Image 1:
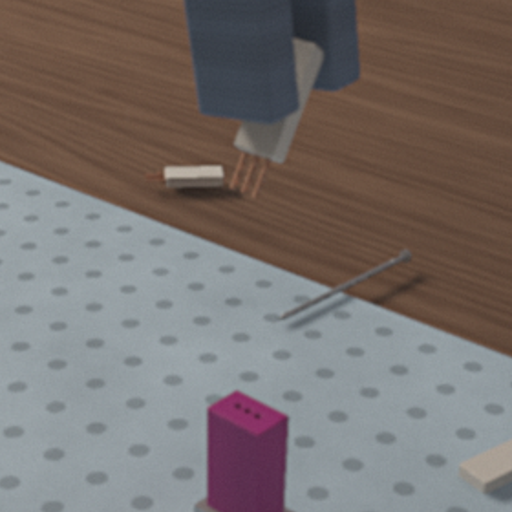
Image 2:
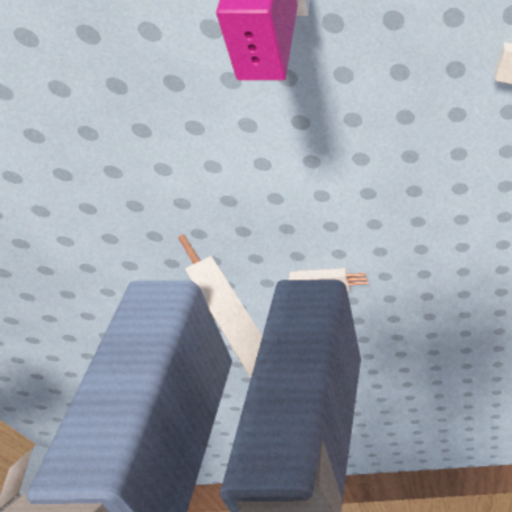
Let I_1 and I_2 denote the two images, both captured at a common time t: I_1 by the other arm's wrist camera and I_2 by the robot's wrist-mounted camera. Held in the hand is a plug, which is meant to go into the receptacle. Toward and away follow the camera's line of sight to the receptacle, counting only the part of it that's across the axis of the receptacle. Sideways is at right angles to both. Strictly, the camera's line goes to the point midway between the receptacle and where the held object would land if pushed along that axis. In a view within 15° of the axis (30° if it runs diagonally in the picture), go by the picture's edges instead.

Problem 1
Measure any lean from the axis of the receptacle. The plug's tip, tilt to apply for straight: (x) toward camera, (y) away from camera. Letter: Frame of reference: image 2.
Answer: x
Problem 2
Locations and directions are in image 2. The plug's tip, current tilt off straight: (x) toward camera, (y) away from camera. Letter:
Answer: y
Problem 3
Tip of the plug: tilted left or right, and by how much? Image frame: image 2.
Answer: Left by 29°
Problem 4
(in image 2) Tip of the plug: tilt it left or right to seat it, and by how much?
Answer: Right by 29°
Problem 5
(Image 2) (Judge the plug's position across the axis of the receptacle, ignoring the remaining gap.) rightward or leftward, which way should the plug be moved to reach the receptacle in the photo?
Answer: rightward
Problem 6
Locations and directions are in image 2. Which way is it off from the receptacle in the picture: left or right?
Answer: Left
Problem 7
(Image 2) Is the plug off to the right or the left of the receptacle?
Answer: It's off to the left.
